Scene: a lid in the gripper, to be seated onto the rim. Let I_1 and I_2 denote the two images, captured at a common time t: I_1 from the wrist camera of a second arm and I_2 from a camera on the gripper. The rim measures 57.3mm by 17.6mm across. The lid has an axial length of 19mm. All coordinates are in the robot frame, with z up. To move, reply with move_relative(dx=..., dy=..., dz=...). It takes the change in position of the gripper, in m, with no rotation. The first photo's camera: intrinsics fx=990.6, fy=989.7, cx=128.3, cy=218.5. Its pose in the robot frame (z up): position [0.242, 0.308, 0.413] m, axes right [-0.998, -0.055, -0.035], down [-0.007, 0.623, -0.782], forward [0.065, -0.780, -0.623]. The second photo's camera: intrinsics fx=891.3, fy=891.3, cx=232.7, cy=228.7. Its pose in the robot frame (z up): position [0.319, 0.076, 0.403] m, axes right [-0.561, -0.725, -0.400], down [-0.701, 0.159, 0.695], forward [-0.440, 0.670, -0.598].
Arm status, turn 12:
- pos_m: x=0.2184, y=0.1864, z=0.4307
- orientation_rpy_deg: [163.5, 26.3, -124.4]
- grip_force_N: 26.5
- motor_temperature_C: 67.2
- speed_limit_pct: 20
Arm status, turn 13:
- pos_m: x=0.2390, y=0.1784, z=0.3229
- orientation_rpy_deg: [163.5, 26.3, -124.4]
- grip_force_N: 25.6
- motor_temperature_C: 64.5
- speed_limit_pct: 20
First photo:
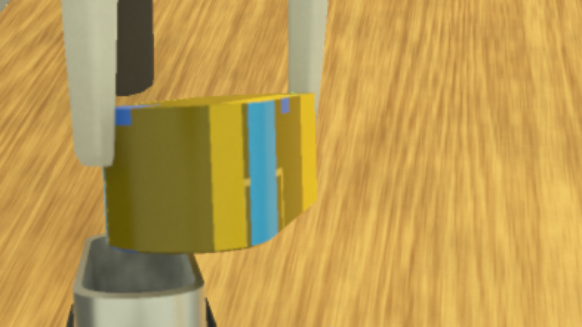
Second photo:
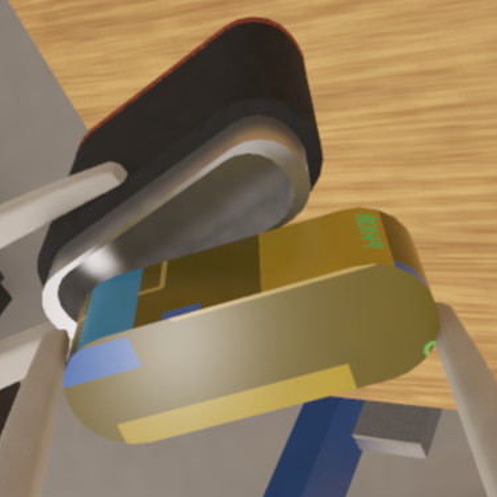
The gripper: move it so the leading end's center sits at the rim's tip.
move_relative(dx=0.0135, dy=0.0087, dz=-0.0008)
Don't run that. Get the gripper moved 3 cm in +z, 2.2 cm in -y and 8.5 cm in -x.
move_relative(dx=-0.0850, dy=-0.0220, dz=0.0300)
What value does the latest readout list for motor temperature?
64.5 C
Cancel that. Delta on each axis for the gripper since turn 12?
x=0.0206, y=-0.0080, z=-0.1078
